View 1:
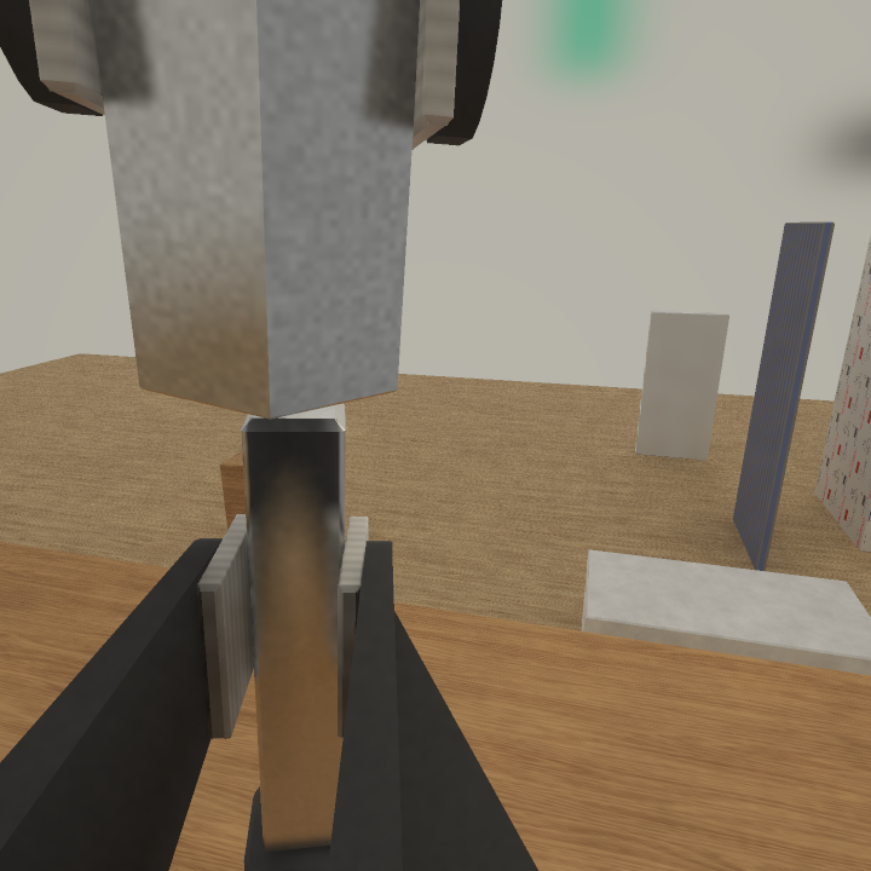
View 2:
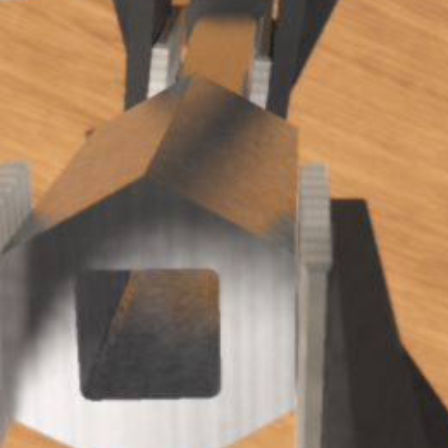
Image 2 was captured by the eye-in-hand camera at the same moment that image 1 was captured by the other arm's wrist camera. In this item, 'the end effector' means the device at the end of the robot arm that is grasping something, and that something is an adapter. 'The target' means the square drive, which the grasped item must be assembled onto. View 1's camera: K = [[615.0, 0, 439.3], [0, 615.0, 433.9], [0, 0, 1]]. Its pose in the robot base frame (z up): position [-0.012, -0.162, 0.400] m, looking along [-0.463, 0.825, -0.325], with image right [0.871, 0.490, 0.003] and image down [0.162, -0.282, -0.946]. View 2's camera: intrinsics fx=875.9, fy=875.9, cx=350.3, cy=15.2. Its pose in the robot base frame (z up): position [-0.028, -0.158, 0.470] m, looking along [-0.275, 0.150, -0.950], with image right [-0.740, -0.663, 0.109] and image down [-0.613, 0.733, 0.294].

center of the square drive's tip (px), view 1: (296, 406)
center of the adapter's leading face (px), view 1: (277, 368)
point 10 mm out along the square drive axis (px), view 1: (294, 304)
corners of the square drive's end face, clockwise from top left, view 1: (259, 395), (337, 396), (337, 419), (249, 418)
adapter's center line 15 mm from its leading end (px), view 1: (272, 190)
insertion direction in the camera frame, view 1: [-0.05, 0.94, 0.33]
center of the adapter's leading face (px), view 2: (198, 182)
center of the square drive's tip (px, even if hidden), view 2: (190, 192)
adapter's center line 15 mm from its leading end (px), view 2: (177, 246)
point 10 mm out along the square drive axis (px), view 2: (178, 241)
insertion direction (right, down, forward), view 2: [-0.06, -0.28, 0.96]
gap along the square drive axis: 5 mm
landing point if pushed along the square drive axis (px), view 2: (203, 161)
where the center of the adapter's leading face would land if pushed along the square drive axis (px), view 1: (278, 418)
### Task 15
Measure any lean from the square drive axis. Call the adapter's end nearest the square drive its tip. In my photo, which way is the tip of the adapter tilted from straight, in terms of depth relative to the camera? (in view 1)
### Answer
Away from the camera
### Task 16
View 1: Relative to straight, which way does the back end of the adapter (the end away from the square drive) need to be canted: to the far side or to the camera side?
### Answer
Far side
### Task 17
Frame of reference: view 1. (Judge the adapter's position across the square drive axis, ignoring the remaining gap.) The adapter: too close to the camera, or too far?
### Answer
Too close
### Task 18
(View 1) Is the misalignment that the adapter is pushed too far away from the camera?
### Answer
No
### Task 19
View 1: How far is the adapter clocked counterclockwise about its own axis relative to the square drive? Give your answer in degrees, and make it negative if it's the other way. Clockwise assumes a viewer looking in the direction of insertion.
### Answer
3
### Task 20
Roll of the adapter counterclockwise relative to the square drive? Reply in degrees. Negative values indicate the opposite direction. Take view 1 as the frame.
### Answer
3
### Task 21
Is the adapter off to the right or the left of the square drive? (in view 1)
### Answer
It's off to the left.
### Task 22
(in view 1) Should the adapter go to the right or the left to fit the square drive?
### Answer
It should go to the right.
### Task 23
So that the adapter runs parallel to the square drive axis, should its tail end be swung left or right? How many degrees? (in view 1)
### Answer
0 deg
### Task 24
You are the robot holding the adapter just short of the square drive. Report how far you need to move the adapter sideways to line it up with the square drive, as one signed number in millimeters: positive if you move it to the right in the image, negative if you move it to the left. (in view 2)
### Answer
-1 mm
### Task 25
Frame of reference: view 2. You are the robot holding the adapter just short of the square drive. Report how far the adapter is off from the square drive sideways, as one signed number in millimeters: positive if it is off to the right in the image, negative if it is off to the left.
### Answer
+1 mm
